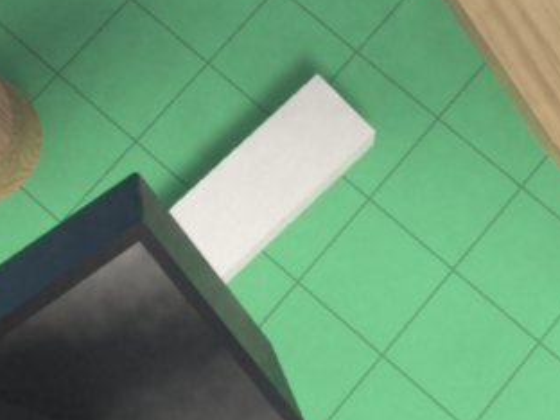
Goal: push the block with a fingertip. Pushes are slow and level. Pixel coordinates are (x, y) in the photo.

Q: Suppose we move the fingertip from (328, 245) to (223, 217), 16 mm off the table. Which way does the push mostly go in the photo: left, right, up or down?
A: left

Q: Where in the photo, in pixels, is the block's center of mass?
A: (265, 185)

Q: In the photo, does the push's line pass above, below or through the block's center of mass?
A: Below it

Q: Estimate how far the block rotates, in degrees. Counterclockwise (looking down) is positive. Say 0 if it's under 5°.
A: -27
